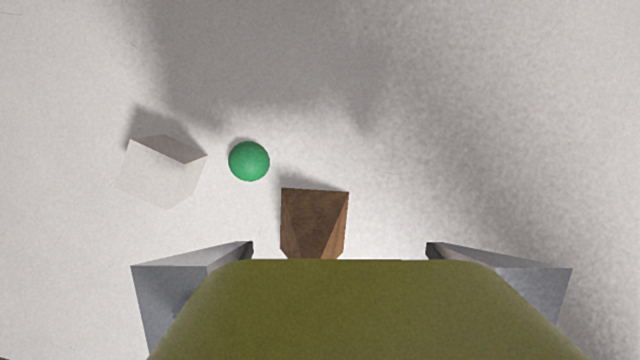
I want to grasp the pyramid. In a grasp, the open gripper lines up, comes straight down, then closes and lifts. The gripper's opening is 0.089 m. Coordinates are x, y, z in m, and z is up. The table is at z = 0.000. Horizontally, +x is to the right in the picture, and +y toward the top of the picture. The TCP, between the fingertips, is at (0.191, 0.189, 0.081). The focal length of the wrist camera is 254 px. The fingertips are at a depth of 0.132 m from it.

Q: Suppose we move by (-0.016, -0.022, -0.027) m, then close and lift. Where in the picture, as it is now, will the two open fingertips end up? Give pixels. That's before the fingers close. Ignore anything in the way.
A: (242, 255) and (380, 256)

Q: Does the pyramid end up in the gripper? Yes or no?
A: Yes

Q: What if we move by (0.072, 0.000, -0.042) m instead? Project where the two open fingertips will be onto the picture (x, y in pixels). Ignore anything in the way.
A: (376, 215) and (507, 215)

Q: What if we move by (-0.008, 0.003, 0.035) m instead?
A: (210, 286) and (443, 287)
